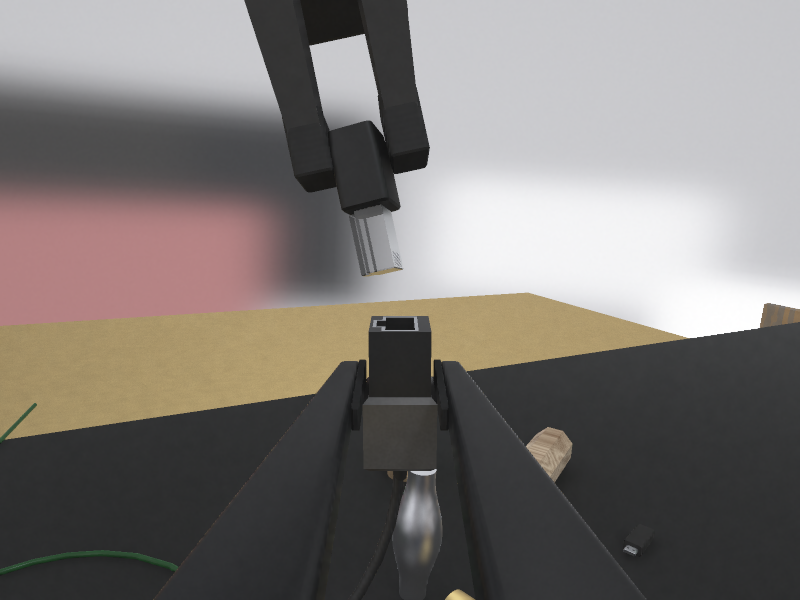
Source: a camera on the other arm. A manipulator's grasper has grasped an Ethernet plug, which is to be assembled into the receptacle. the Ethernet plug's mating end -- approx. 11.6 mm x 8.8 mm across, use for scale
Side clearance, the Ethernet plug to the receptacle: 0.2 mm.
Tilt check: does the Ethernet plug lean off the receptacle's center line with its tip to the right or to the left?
Right
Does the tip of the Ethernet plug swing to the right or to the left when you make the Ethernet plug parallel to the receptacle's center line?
Left
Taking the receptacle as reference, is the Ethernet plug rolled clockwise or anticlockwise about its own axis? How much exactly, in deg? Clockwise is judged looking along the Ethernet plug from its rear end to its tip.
Clockwise, 9 degrees
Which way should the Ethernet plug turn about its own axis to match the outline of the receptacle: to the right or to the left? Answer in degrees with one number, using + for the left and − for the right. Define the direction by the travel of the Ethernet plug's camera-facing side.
-9
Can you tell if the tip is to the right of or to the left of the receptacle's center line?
Left
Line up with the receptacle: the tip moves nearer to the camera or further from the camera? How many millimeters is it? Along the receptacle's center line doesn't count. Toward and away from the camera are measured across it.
Further, 0.1 mm
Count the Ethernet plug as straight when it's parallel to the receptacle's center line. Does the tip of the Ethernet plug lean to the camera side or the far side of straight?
It leans to the camera side, by 14°.
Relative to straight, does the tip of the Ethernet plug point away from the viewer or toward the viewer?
toward
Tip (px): (386, 271)
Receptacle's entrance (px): (400, 323)
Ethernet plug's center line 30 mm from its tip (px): (359, 149)
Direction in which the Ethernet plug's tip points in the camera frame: [0.21, 0.98, -0.03]
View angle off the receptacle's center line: 75 degrees
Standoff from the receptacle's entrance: 12.8 mm
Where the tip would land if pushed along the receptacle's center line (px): (386, 323)
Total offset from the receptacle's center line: 3.3 mm
